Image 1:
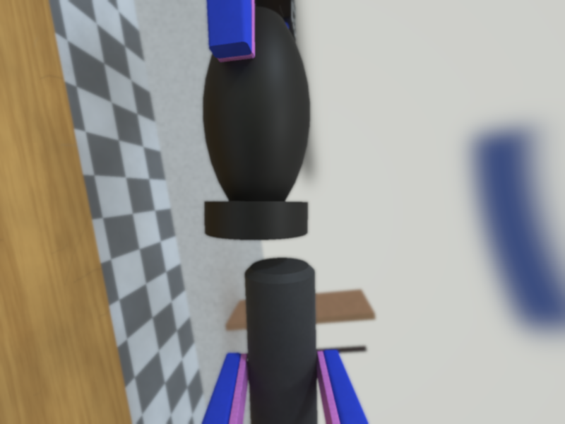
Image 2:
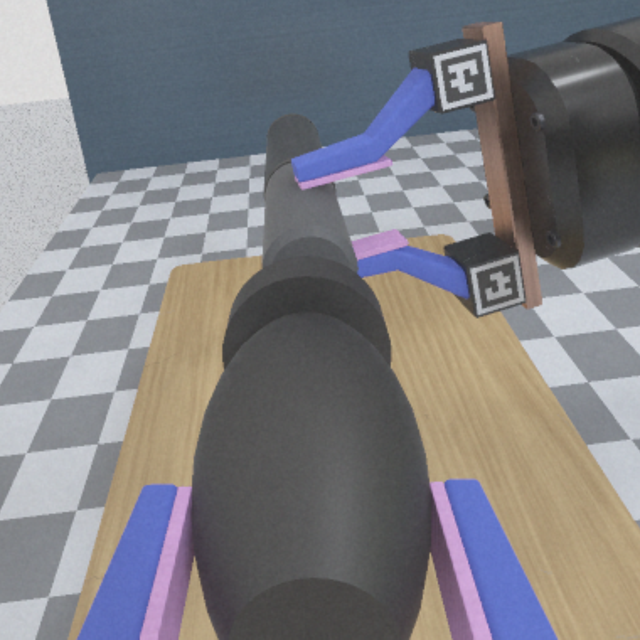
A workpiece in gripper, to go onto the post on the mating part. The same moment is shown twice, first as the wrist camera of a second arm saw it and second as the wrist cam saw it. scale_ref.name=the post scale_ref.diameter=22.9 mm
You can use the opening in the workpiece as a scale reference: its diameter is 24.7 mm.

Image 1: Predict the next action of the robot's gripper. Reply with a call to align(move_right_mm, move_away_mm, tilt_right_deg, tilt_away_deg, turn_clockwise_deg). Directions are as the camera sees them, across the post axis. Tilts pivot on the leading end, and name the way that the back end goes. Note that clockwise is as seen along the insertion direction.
align(7.1, -3.5, -2, -2, 0)
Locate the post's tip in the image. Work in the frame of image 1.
(279,264)
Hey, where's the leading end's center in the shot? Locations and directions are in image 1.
(257,232)
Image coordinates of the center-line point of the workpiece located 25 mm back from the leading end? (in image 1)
(257,157)
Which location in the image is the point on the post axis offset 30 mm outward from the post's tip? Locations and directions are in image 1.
(276,171)
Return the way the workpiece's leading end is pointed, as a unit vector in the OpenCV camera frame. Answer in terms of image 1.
[-0.01, 1.00, 0.04]
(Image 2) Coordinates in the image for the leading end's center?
(306,329)
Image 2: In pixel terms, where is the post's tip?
(310,274)
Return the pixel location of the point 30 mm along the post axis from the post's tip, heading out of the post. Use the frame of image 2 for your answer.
(320,348)
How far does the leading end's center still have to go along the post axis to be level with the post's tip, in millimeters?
10.4 mm
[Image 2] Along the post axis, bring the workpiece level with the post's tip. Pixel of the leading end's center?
(303,305)
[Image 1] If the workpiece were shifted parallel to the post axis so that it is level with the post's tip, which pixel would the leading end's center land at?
(258,262)
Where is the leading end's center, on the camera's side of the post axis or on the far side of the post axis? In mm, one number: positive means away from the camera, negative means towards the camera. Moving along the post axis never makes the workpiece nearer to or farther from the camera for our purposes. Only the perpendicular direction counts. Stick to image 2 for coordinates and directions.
7.5
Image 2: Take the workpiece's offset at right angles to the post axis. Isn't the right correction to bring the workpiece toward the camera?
Yes
